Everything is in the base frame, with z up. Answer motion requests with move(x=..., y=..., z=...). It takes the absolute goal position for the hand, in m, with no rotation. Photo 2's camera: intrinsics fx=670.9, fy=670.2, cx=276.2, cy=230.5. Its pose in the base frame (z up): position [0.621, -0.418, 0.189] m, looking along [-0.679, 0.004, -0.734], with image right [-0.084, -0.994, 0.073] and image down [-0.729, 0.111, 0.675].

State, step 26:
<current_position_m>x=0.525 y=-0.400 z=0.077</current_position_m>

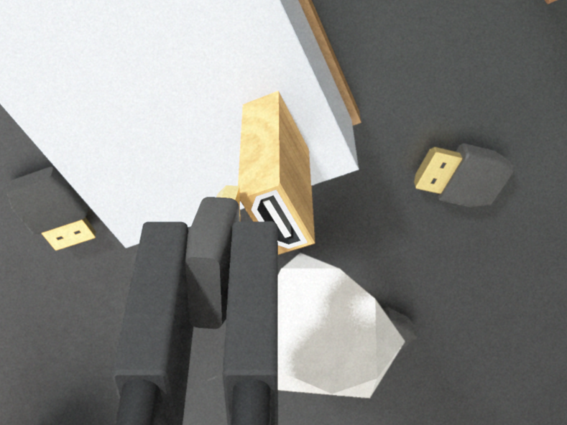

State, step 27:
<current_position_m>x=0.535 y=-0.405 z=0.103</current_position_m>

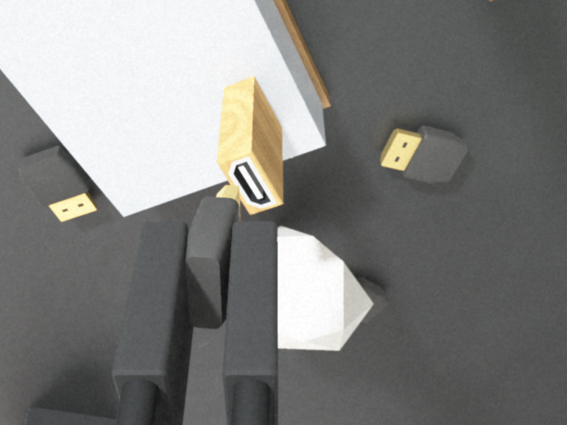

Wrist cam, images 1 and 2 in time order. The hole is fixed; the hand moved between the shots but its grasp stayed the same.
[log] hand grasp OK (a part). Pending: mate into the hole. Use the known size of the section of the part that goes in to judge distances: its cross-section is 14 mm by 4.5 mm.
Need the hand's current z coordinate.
0.103 m
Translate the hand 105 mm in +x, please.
move(x=0.640, y=-0.405, z=0.103)
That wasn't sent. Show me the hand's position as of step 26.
x=0.525 y=-0.400 z=0.077
